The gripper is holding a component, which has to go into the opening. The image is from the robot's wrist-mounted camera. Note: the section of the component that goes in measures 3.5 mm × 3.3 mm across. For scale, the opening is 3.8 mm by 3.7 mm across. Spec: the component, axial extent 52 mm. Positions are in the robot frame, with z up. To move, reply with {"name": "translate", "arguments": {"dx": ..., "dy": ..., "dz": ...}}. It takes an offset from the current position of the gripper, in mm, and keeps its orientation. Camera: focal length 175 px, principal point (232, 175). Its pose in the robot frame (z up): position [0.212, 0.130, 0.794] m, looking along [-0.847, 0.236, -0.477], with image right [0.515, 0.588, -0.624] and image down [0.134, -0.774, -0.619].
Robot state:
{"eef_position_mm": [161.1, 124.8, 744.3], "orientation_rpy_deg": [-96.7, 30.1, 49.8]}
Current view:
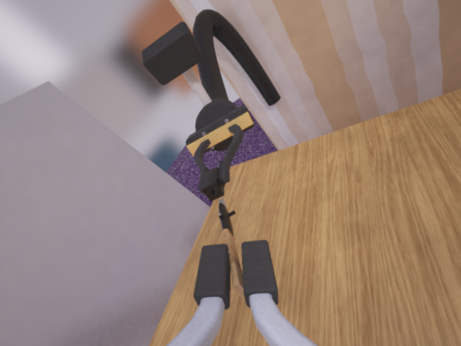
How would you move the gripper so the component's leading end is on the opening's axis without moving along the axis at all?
{"name": "translate", "arguments": {"dx": -4.0, "dy": -5.6, "dz": 0.9}}
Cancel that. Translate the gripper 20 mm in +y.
{"name": "translate", "arguments": {"dx": 0.0, "dy": 20.0, "dz": 0.0}}
